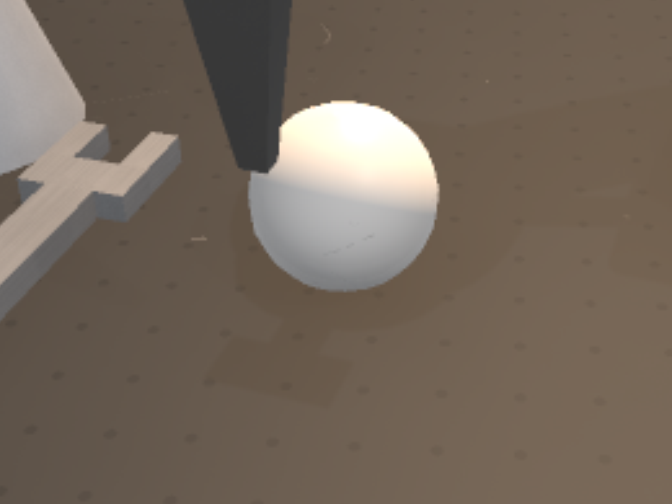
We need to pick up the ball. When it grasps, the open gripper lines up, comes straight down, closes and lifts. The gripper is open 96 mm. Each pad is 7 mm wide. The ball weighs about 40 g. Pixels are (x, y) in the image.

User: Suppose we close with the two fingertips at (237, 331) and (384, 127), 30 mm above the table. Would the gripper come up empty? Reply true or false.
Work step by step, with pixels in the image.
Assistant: Way in: clear.
The fingers overlap it by 20 mm from their tips.
Width at the pads: 49 mm
Once gripped, the pads press on it about 10° from head-on.
Weight: about 40 g
Center of mass: (343, 196), 1 mm horizontally from the middle of where it's gripped
The pads can hold that.
Answer: false
